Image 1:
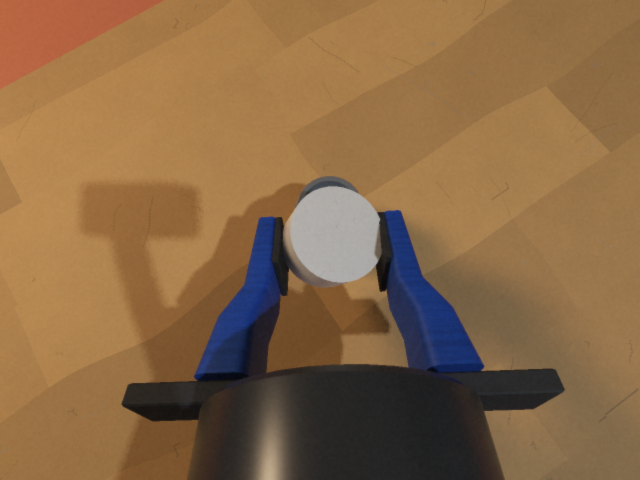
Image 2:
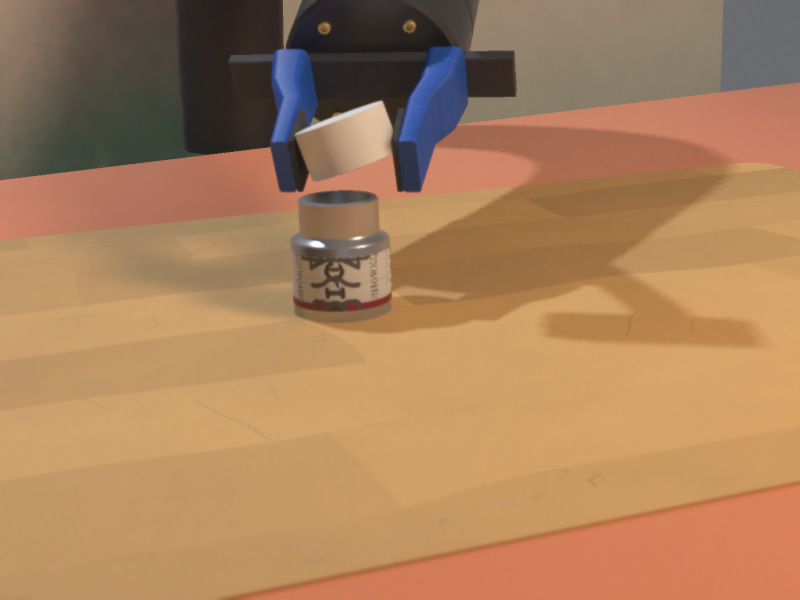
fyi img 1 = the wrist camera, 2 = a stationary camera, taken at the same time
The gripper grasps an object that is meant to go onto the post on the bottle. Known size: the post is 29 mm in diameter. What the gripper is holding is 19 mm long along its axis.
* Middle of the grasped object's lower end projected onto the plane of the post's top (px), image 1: (324, 248)
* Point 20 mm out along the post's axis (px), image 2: (335, 141)
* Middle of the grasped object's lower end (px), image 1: (323, 244)
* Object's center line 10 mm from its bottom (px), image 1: (331, 238)
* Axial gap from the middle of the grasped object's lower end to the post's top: 8.4 mm
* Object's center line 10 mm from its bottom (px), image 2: (346, 139)
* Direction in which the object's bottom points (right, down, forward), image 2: [0.35, 0.92, 0.19]
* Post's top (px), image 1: (329, 206)
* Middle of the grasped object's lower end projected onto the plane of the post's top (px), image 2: (357, 187)
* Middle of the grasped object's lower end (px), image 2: (356, 165)
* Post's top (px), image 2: (338, 197)
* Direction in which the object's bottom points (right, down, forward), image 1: [-0.28, 0.23, 0.93]

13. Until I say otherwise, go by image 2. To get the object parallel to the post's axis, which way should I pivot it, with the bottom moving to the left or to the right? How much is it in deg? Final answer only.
18° left

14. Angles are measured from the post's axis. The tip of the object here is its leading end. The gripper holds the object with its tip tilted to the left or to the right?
The tip is tilted to the right.

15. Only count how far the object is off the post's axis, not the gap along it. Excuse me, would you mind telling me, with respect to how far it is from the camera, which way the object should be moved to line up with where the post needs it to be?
Nearer the camera

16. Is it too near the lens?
No
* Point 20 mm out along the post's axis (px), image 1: (328, 188)

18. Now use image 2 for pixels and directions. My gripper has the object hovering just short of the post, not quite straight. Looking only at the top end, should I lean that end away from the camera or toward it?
Toward the camera.
